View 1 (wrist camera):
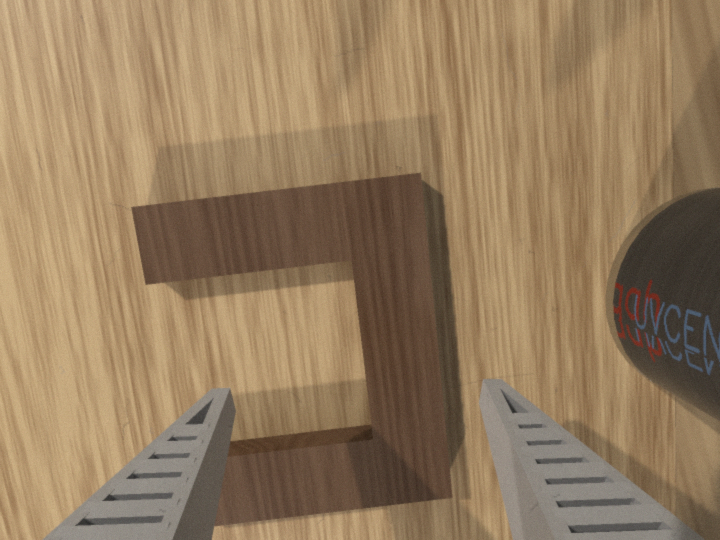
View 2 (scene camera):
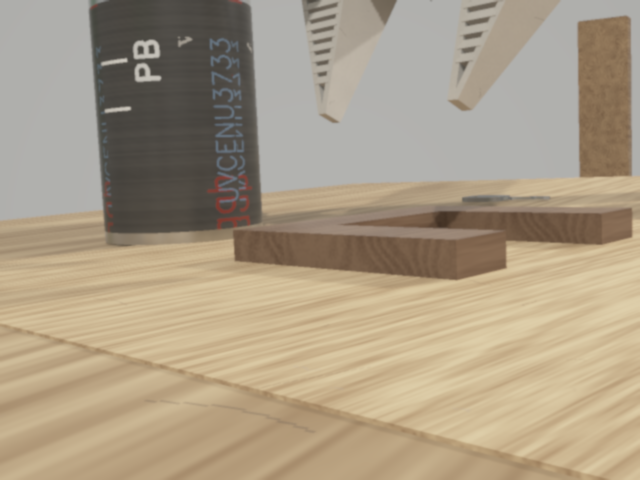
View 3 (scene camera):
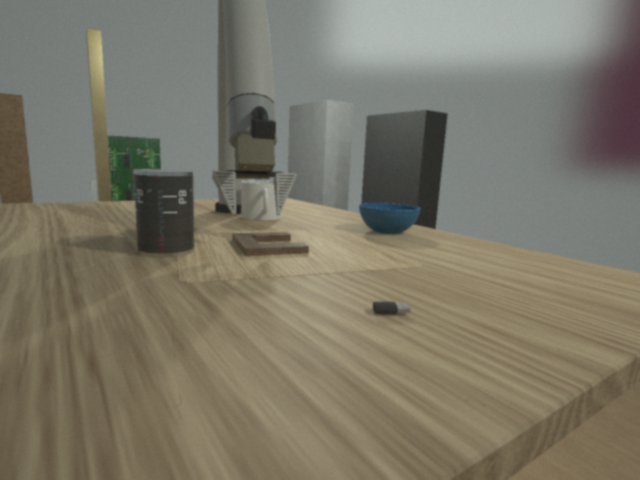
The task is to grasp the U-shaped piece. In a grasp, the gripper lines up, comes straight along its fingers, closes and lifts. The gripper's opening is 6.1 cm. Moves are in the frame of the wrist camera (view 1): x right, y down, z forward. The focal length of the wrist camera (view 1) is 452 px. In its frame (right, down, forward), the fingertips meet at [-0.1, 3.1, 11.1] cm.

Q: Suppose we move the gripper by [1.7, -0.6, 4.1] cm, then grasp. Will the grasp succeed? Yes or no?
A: Yes

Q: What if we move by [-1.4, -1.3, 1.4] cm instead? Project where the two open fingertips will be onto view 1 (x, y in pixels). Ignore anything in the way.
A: [195, 336] and [416, 329]

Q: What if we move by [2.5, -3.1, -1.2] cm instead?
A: [334, 271] and [609, 263]

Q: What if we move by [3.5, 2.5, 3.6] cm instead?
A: [372, 443] and [558, 436]
